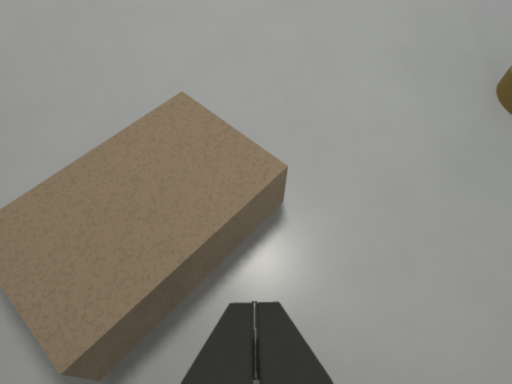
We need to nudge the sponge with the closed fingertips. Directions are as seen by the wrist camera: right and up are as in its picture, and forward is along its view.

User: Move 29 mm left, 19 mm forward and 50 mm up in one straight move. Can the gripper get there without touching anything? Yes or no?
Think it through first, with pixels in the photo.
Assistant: Path of the gripper's tip: (254, 320) to (186, 183)
Height above the table: 15 mm to 26 mm
After 22 mm, a finger hits the sponge at (202, 248).
Answer: No
